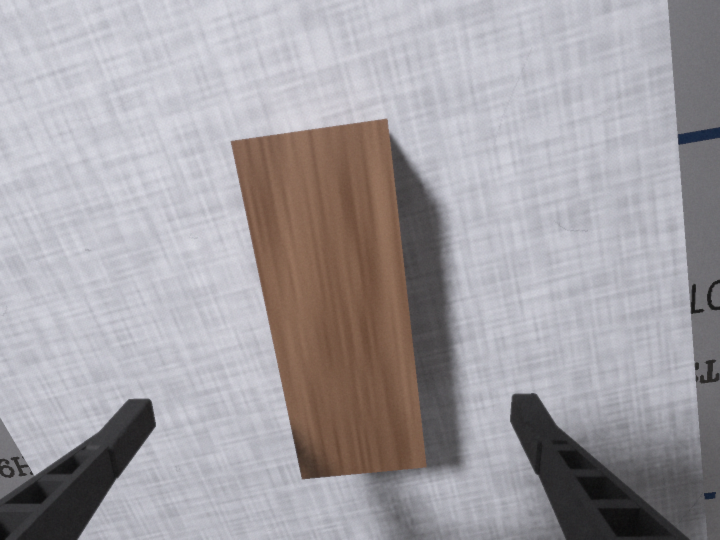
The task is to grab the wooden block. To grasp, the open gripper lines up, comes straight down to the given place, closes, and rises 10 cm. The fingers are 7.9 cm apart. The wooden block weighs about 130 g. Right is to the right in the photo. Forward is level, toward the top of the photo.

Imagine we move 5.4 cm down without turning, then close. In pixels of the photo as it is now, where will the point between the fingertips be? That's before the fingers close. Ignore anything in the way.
(345, 315)

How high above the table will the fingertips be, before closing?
3.2 cm

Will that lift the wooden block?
Yes

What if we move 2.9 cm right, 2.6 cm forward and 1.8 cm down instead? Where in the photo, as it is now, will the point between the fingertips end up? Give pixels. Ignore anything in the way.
(452, 276)

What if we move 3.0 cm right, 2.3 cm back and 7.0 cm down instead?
(426, 354)
